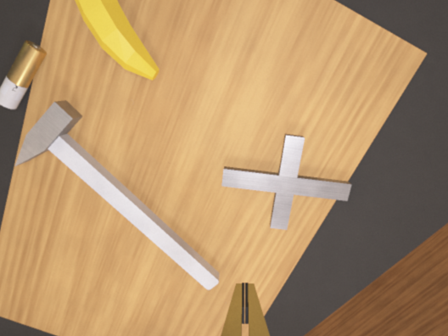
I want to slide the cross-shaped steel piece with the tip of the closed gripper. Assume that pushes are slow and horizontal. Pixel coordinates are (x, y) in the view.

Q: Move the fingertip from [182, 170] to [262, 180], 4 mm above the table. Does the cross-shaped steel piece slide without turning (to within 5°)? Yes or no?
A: Yes
